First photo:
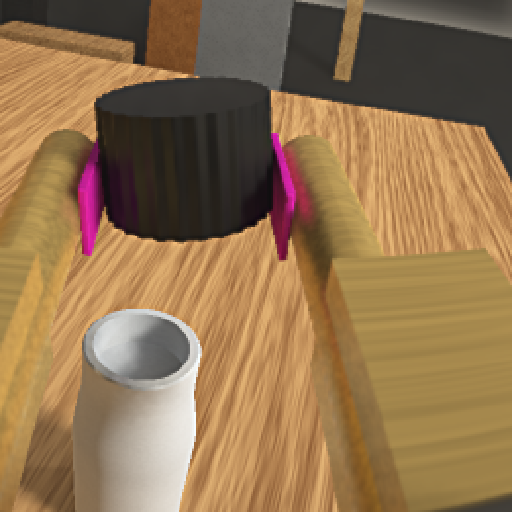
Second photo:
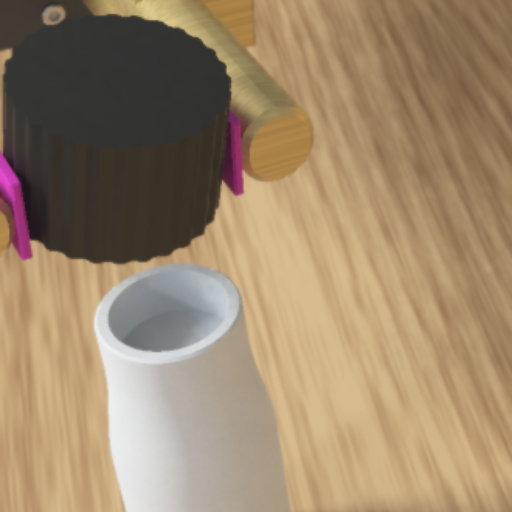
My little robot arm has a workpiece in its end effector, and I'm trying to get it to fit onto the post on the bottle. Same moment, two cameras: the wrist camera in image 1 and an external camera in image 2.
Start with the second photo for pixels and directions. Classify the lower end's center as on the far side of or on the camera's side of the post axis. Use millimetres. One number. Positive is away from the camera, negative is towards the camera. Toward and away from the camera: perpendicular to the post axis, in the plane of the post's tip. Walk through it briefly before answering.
The second photo: lower end at (113, 191), post at (168, 309)
The first photo: lower end at (189, 205), post at (142, 345)
Let g be the gap along the axis, d the offset away from the second photo's camera, and s the offset to the right in the second photo
s ≈ -4.8 mm
In the second photo it looks 20.6 mm out along the axis: 0.75 g + 0.66 d + 0.01 s = 20.6
In the first photo it looks 29.3 mm out along the axis: 0.7 g - 0.69 d + 0.18 s = 29.3
Solving: g = 34.9 mm, d = -8.3 mm
Answer: -8.3
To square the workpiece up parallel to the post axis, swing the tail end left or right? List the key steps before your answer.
Lower end at (113, 191)
20 mm back along its center line: (118, 94)
If it were straight, that would be at (90, 90)
The difference has a component of 26.1 px right
At about 6.67 px/mm, that's 26.1 / 6.67 = 3.9 mm
Its tail end leans asin(3.9 / 20) = 11° that way, so its lower end points left
Answer: left
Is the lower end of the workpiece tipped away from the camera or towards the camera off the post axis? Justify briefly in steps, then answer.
If it were straight, the workpiece would be seen about 53° from end-on
It's seen about 48° from end-on
Its tail end leans 53 - 48 = 5° towards the camera, so its lower end points away from the camera
Answer: away
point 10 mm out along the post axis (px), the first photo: (145, 313)
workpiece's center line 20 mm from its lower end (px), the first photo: (183, 110)
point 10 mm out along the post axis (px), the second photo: (159, 268)
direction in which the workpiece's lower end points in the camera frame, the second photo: [-0.20, 0.75, 0.63]
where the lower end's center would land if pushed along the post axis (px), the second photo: (148, 346)
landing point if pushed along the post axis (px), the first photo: (173, 327)
